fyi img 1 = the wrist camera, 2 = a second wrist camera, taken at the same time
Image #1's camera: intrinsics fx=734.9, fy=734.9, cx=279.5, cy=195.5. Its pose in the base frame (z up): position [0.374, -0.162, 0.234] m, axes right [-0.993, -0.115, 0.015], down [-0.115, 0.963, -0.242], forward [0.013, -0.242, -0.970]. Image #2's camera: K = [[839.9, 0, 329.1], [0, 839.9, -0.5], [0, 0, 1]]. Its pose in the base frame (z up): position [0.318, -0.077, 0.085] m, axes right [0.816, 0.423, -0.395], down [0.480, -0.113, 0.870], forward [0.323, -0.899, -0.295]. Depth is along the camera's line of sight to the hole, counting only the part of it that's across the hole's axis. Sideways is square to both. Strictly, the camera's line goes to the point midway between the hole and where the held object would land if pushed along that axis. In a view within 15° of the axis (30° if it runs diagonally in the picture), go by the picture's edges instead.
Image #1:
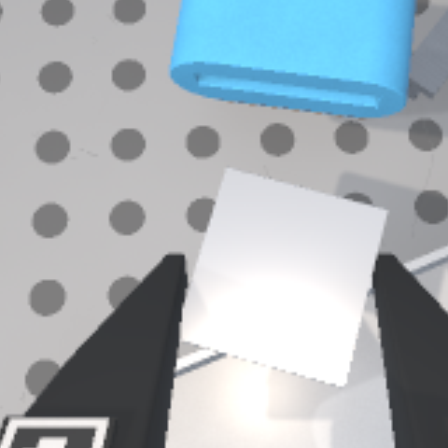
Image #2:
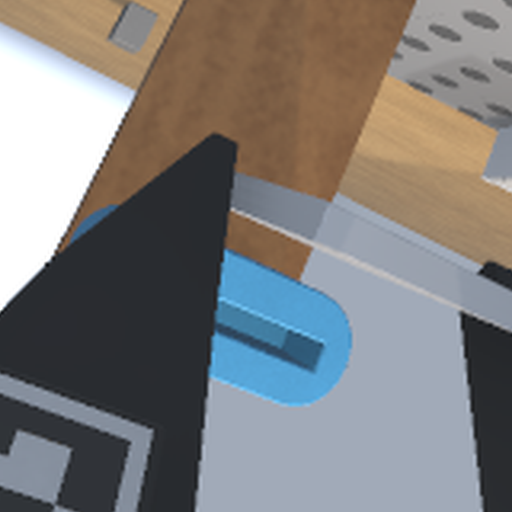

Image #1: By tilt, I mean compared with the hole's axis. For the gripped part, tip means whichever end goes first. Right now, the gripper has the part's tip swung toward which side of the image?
Right

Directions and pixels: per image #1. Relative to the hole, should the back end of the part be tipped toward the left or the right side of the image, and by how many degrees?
Toward the right side, 8 degrees

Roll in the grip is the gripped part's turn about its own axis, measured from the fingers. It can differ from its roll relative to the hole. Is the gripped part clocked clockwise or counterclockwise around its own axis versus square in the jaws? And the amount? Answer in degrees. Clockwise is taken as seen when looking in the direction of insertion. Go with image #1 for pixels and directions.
0 deg

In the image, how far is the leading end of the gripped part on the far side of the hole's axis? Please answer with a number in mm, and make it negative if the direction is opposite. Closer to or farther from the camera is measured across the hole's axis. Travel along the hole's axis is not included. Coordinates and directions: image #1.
18.1

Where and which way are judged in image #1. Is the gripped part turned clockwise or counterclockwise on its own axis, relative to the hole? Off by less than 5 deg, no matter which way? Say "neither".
neither
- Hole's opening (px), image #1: (287, 90)
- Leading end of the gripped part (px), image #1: (306, 190)
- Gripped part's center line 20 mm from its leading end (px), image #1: (282, 278)
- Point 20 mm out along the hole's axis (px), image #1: (274, 186)
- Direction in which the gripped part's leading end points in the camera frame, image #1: [0.27, -0.93, 0.25]
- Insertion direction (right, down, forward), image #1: [0.13, -0.96, 0.24]
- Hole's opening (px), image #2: (232, 321)
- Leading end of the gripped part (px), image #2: (278, 215)
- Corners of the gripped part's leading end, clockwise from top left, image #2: (189, 156), (367, 241), (357, 267), (176, 185)
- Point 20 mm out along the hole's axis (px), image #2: (277, 353)
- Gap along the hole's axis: 15.2 mm
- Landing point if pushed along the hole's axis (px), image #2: (244, 204)
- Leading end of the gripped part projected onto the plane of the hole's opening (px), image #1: (314, 125)

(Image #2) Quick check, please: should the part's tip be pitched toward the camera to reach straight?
No

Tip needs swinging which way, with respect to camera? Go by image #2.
Away from the camera.
